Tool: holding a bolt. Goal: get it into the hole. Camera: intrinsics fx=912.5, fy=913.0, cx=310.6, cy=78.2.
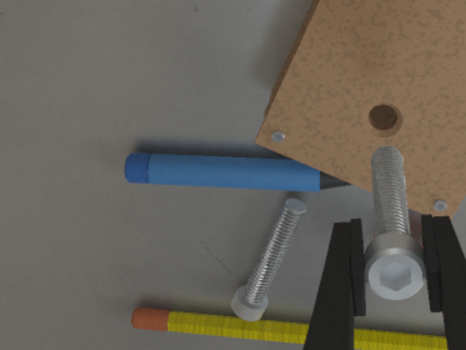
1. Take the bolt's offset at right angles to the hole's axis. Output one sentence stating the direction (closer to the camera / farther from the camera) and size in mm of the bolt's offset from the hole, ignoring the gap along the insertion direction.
The bolt is 8 mm closer to the camera.

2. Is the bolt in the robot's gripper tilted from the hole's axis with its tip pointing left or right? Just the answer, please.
Left

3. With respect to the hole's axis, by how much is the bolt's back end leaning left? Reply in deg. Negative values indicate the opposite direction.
-3

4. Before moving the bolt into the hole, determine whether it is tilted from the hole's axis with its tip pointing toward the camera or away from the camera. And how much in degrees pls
Away, 2°

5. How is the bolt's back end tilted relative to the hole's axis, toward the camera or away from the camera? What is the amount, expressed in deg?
Toward, 2°

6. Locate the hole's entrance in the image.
[382, 120]

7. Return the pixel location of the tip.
[386, 158]

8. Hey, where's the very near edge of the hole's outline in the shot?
[383, 107]

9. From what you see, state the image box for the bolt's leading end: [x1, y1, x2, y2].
[371, 144, 402, 171]

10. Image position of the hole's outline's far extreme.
[381, 132]

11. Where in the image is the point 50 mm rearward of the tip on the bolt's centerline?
[395, 274]

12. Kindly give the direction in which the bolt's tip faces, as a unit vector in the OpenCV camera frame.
[0.04, -0.38, 0.92]

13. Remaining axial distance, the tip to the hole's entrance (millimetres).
37 mm

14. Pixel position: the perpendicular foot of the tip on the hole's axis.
[378, 186]

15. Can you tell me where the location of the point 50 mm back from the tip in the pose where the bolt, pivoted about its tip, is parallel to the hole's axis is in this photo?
[380, 280]

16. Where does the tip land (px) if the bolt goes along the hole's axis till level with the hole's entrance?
[390, 94]
